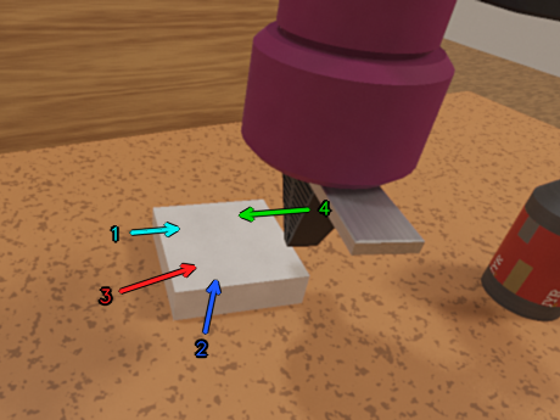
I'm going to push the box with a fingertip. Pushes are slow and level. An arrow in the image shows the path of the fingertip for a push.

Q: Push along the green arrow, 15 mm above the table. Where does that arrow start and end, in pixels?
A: From [307, 209] to [241, 215]

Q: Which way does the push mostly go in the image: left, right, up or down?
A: left

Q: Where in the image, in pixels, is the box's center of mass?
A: [223, 252]

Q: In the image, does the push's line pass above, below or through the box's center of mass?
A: Above it

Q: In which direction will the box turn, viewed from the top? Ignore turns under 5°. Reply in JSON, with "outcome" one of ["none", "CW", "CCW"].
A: {"outcome": "CCW"}
